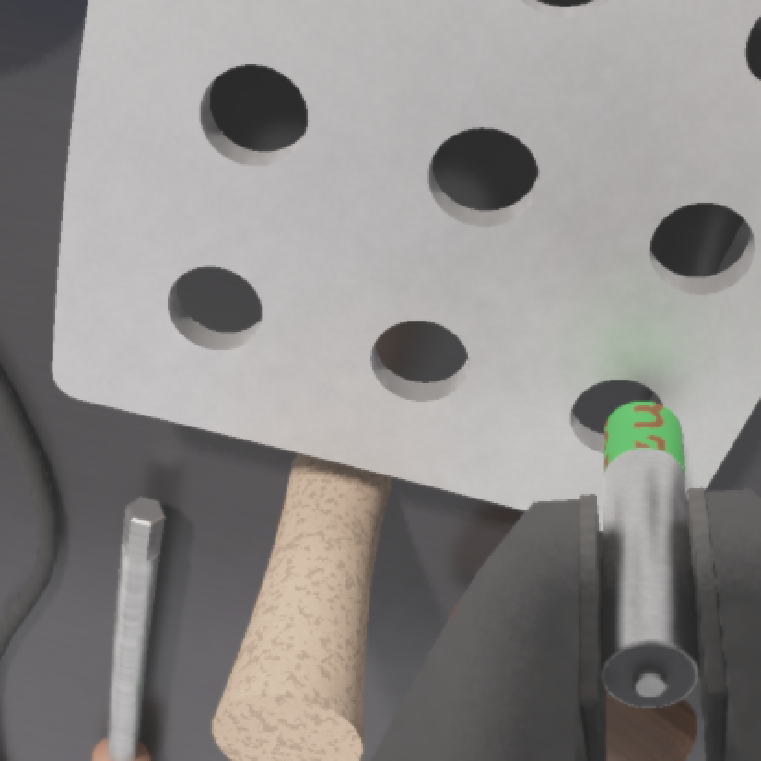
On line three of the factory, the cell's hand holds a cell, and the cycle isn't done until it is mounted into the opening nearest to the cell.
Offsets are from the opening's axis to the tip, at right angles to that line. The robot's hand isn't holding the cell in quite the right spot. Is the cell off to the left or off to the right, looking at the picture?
It's off to the right.
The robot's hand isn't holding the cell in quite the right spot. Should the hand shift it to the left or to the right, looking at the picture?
It should shift it to the left.
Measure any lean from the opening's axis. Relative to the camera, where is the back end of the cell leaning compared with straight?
Toward the camera
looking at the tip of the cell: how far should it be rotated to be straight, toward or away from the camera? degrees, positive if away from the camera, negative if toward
-3°
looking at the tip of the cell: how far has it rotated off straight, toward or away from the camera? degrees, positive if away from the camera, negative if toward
+3°
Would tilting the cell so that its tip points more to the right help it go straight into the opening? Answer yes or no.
no
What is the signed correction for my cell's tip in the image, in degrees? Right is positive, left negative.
-2°
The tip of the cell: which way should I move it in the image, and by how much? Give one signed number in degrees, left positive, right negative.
2°
